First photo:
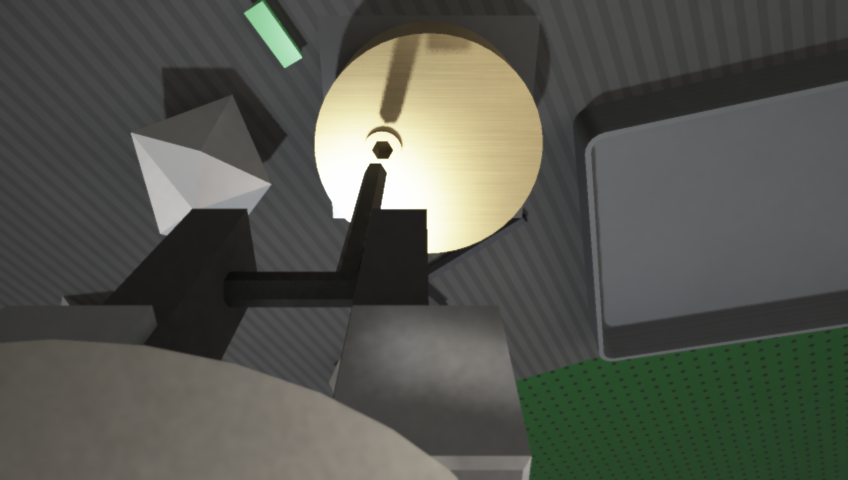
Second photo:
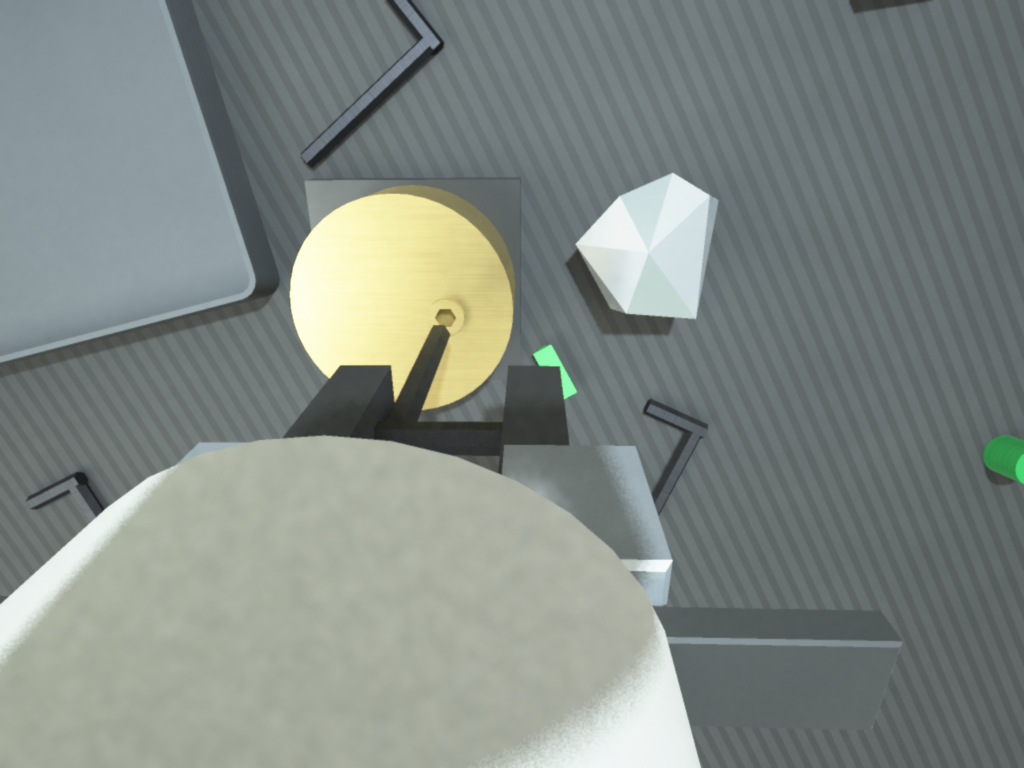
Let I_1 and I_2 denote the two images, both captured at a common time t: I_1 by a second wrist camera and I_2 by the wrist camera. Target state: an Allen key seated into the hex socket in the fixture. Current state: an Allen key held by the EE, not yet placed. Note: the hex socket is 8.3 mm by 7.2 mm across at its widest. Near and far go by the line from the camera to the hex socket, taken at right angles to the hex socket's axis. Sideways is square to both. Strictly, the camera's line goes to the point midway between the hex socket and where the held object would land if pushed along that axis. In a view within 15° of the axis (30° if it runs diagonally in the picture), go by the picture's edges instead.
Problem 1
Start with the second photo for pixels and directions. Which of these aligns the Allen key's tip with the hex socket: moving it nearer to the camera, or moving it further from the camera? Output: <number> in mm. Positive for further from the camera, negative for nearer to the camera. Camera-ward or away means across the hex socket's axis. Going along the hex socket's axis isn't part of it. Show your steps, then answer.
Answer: The second photo: leading end at (439, 333), hex socket at (445, 317)
The first photo: leading end at (375, 172), hex socket at (382, 150)
Let g be the gap along the axis, d the offset away from the second photo's camera, and s the offset to the right in the second photo
s ≈ 0.5 mm
In the second photo it looks 5.9 mm out along the axis: 0.32 g + 0.95 d = 5.9
In the first photo it looks 7.7 mm out along the axis: 0.32 g - 0.92 d - 0.21 s = 7.7
Solving: g = 21.5 mm, d = -1.0 mm
Answer: +1.0
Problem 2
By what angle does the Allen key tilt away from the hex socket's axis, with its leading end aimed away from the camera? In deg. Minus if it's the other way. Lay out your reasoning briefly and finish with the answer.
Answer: Leading end at (439, 333)
50 mm back along its center line: (413, 394)
If it were straight, that would be at (413, 392)
The difference has a component of 2.0 px further from the camera
At about 3.34 px/mm, that's 2.0 / 3.34 = 0.6 mm
Its rear end leans asin(0.6 / 50) = 1° that way, so its leading end points nearer to the camera
Answer: -1
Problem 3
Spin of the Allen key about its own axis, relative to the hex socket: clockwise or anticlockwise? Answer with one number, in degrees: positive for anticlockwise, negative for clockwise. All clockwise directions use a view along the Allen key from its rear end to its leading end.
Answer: 0
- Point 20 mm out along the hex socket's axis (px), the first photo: (378, 169)
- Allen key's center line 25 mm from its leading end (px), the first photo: (369, 201)
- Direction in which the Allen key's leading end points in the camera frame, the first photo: [0.00, -0.45, 0.89]
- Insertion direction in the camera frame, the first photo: [0.00, -0.46, 0.89]
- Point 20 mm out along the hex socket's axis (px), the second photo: (437, 334)
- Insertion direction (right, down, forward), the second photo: [0.03, -0.39, 0.92]
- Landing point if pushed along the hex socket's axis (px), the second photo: (447, 316)
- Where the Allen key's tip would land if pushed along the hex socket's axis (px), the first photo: (380, 151)
